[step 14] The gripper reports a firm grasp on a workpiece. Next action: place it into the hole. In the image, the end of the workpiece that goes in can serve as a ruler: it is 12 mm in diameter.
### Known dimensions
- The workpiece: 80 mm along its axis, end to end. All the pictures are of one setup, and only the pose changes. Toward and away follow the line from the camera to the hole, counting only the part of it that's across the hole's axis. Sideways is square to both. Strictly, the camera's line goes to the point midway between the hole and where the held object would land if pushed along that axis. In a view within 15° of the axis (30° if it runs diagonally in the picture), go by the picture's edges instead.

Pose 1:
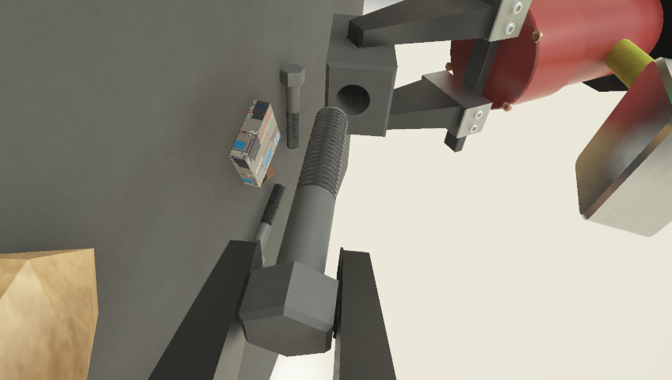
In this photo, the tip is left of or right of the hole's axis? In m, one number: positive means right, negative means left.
-0.0072
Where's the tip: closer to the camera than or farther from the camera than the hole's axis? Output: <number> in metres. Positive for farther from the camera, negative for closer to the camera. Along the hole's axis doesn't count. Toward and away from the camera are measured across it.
-0.0003
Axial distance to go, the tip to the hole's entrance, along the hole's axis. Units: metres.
0.0149 m

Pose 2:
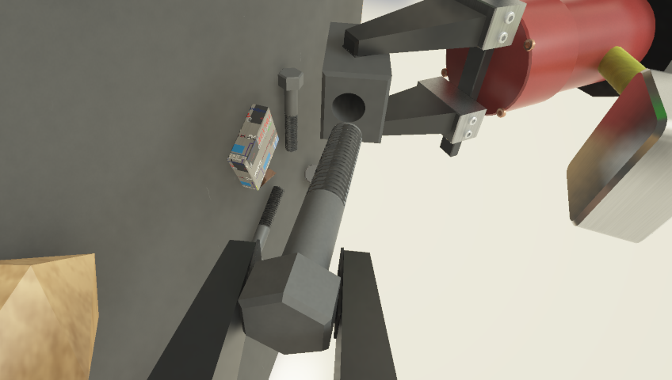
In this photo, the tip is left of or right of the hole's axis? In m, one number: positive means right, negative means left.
-0.0001
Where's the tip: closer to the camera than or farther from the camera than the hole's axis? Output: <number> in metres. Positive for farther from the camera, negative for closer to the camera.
0.0019
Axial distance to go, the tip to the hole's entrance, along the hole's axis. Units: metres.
0.0159 m

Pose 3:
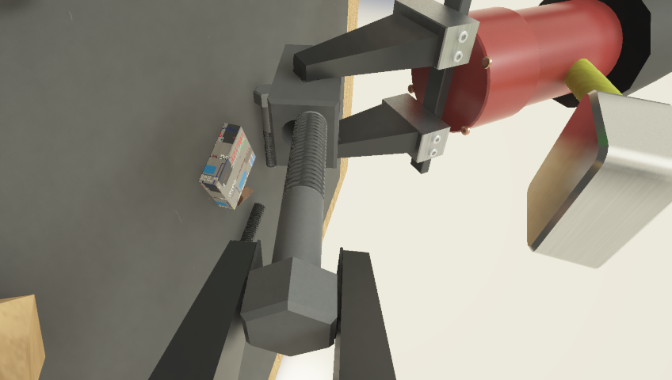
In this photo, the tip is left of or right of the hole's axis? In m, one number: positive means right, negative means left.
0.0039
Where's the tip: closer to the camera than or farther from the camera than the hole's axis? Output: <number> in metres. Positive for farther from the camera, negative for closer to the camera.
-0.0082
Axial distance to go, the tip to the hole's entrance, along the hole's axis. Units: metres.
0.0041 m

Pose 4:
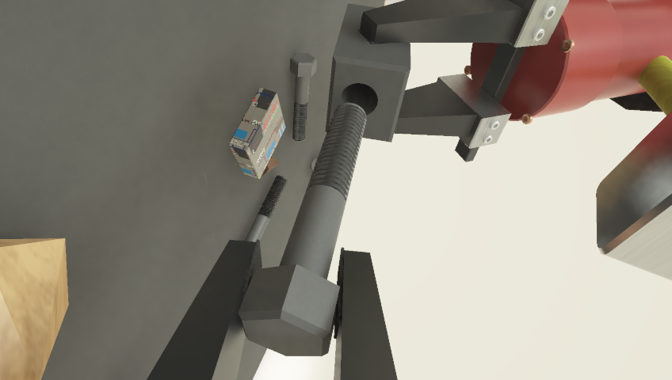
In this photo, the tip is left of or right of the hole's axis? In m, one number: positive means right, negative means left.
-0.0021
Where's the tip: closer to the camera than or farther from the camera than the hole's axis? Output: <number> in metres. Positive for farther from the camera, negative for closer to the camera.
0.0038
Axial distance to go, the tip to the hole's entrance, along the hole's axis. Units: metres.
0.0050 m

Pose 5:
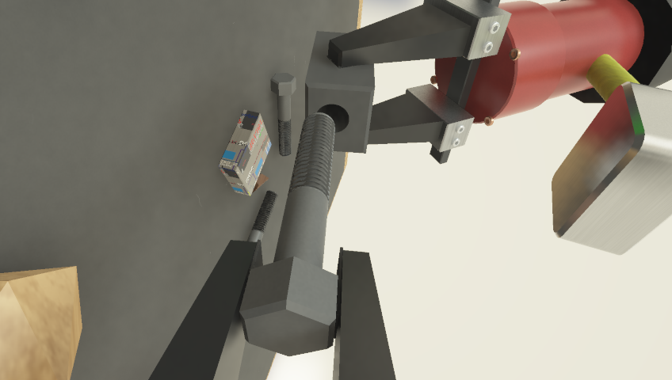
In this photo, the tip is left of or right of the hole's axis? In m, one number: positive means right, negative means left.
-0.0046
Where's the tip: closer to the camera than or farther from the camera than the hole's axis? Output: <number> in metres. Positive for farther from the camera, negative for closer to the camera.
-0.0040
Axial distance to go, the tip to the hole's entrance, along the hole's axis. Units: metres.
0.0118 m

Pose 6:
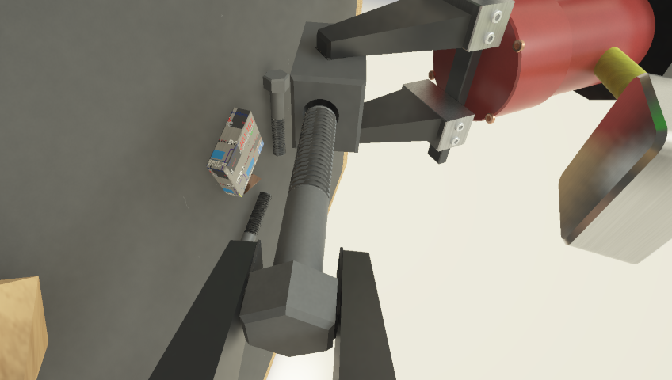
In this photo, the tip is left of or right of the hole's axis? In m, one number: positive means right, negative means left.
0.0000
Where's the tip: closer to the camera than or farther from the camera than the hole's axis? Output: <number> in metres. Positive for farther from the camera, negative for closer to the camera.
0.0000
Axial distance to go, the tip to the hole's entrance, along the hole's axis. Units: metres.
0.0026 m

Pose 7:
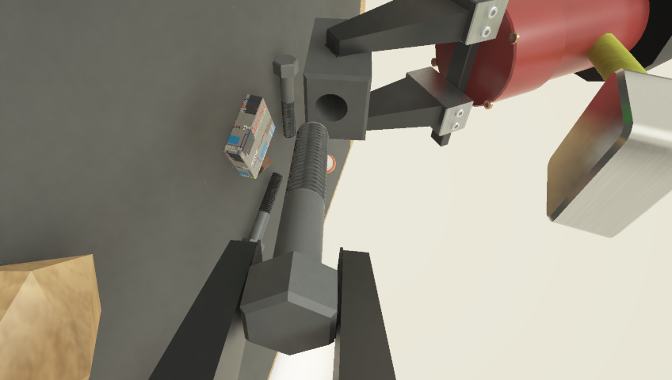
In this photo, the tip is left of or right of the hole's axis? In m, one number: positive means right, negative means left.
-0.0056
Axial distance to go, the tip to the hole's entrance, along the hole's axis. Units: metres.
0.0177 m

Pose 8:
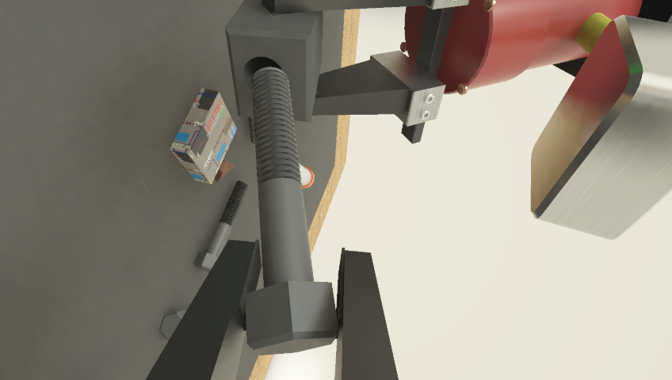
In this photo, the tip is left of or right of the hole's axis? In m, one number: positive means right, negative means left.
0.0022
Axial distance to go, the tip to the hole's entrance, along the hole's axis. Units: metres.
0.0020 m
